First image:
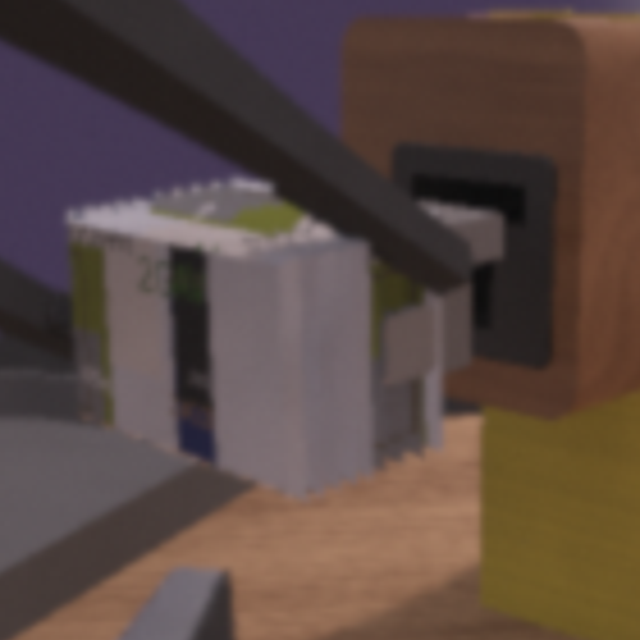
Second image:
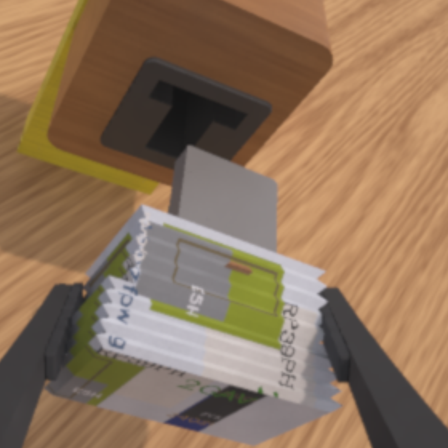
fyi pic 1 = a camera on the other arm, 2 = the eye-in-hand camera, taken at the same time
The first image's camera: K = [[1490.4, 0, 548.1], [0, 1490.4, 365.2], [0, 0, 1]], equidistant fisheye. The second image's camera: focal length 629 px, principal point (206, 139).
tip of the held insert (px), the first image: (446, 281)
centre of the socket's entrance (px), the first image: (465, 253)
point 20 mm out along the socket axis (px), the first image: (393, 266)
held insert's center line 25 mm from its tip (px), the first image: (342, 306)
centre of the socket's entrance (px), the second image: (183, 127)
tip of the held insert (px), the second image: (209, 187)
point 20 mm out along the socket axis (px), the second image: (179, 179)
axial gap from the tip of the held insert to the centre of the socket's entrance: 17.5 mm
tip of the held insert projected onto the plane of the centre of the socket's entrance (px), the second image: (210, 142)
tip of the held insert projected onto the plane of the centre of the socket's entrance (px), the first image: (507, 269)
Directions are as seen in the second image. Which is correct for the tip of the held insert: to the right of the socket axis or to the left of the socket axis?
right
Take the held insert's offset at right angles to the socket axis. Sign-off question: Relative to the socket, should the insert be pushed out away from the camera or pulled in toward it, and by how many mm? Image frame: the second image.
In toward the camera, 6.0 mm
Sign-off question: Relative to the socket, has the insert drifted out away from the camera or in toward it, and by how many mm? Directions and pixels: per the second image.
Out away from the camera, 6.0 mm
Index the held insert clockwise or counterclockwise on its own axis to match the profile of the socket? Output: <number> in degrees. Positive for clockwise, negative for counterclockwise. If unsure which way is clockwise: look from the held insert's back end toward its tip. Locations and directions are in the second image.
-0.8
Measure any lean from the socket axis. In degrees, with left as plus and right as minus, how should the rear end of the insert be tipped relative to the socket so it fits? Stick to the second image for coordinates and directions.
-3.1°
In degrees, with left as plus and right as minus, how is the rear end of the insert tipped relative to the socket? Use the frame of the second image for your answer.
+3.1°
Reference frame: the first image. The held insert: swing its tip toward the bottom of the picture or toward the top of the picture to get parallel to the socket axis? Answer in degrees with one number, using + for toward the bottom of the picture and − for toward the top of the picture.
1.3
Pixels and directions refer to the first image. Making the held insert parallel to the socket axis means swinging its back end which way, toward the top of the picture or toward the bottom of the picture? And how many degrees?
up, 1.3°
